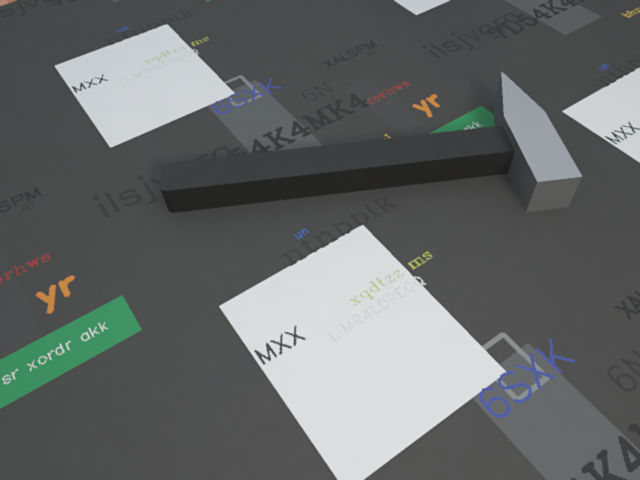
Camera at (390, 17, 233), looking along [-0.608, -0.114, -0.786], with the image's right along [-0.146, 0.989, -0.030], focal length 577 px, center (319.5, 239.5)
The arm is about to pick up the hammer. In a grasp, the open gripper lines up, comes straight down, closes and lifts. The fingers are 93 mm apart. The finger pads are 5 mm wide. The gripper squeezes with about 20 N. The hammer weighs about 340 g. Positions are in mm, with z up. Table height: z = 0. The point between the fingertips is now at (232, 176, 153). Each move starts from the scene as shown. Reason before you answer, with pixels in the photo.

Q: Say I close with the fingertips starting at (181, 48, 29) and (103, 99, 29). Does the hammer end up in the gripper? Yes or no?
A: Open fingertips: (456, 171) and (549, 81)
Their height above the table: 29 mm
Way in: clear.
Between the pads: nothing. They close 6 mm short of it.
Answer: No

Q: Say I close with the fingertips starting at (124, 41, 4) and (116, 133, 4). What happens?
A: Open fingertips: (437, 132) and (600, 136)
Their height above the table: 4 mm
Way in: clear.
The fingers overlap it by 20 mm from their tips.
Width at the pads: 21 mm
Once gripped, the pads press on it about 15° from head-on.
Weight: about 340 g
Center of mass: (505, 149), 24 mm horizontally from the middle of where it's gripped
The pads can hold that.
Answer: It's held firmly, and lifts cleanly.
